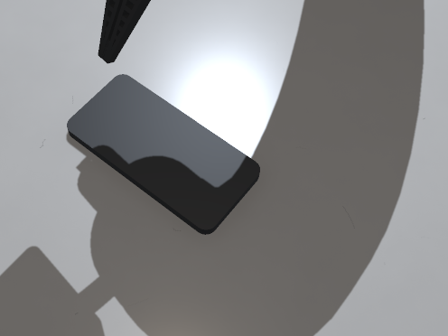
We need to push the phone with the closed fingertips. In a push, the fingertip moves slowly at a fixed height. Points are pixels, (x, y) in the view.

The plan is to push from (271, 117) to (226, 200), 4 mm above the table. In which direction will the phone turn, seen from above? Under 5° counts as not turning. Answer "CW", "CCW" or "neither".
CW
